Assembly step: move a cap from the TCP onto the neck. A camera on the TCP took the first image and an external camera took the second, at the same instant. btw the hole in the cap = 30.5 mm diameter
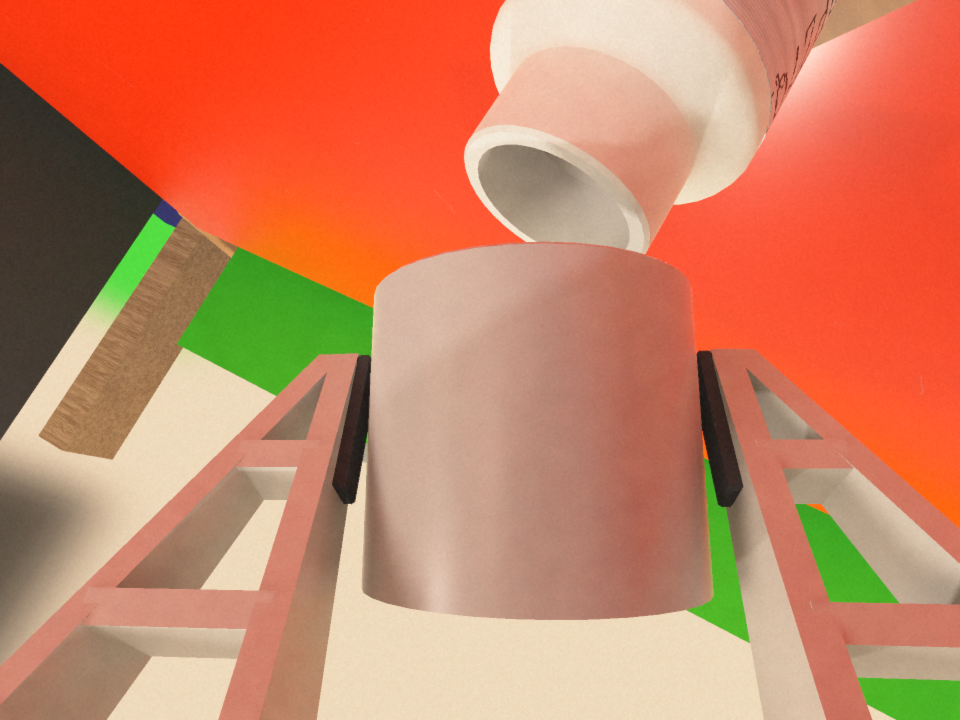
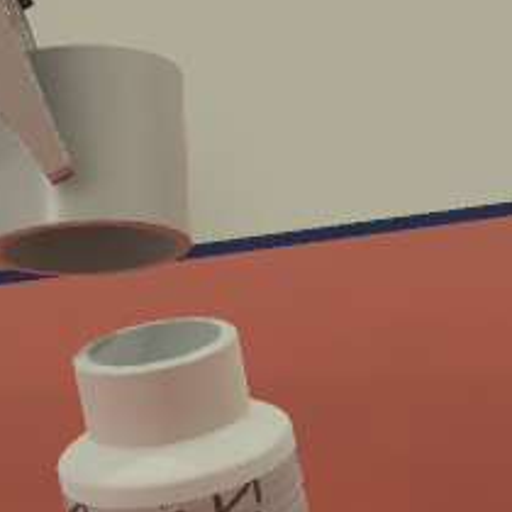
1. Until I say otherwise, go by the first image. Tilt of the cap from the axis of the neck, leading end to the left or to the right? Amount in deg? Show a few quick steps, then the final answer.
Leading end at [529, 301]
30 mm back along its center line: [533, 574]
If it were straight, that would be at [389, 534]
The difference has a component of 143.7 px to the right
At about 9.52 px/mm, that's 143.7 / 9.52 = 15.1 mm
Its back end leans asin(15.1 / 30) = 30° that way, so its leading end points to the left
So: 30° left

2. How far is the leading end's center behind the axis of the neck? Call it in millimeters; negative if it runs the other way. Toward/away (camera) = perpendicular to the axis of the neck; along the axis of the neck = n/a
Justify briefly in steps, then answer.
The first image: leading end at [529, 301], neck at [551, 207]
The second image: leading end at [89, 250], neck at [154, 343]
Let g be the gap along the axis, d the offset away from the first image's camera, and s the offset to the right in the first image
s ≈ 3.9 mm
In the first image it looks 10.1 mm out along the axis: 0.88 g + 0.47 d - 0.01 s = 10.1
In the second image it looks -7.8 mm across the axis (right is positive): 0.95 d + 0.32 s = -7.8
Solving: g = 16.6 mm, d = -9.5 mm
So: -9.5
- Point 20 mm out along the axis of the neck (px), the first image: [476, 327]
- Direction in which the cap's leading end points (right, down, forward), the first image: [0.01, -0.98, 0.21]
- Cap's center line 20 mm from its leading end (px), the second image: [84, 139]
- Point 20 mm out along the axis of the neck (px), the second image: [132, 232]
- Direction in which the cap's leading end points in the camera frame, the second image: [0.08, 0.97, -0.23]
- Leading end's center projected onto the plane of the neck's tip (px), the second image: [107, 341]
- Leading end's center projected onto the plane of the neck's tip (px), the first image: [596, 190]

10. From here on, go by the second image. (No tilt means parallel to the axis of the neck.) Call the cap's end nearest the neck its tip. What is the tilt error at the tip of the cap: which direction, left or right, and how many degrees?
Left, 8°

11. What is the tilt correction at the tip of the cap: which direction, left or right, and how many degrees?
Right, 8°
